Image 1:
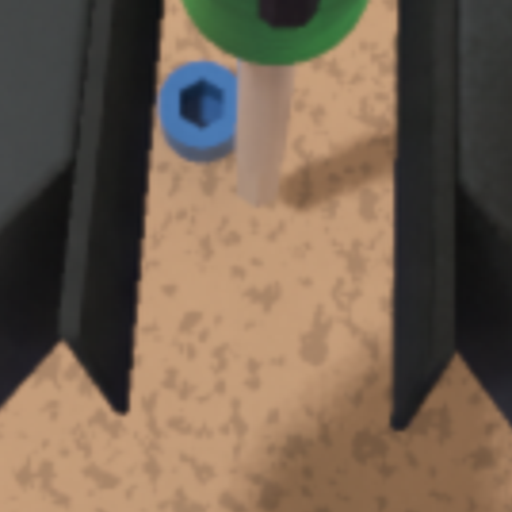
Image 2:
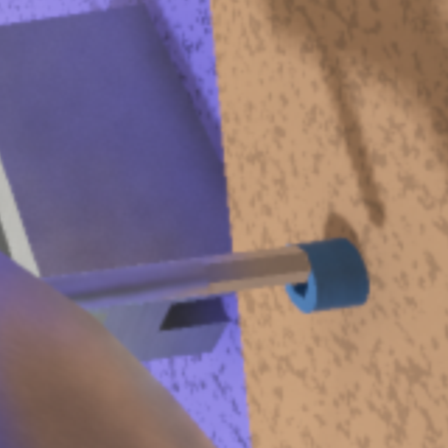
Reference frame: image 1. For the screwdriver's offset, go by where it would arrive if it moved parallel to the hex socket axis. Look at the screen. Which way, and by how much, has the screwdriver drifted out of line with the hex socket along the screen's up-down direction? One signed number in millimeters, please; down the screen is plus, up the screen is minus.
+7.2 mm
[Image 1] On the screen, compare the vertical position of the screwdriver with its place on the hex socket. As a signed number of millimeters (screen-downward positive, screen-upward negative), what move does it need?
-7.2 mm
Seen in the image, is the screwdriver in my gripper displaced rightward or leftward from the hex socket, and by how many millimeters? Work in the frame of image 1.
Rightward, 4.5 mm
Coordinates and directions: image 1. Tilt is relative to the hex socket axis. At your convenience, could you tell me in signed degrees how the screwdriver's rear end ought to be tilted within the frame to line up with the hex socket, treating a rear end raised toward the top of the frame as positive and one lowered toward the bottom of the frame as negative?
-1.9°
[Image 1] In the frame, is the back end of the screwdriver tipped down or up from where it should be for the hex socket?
up
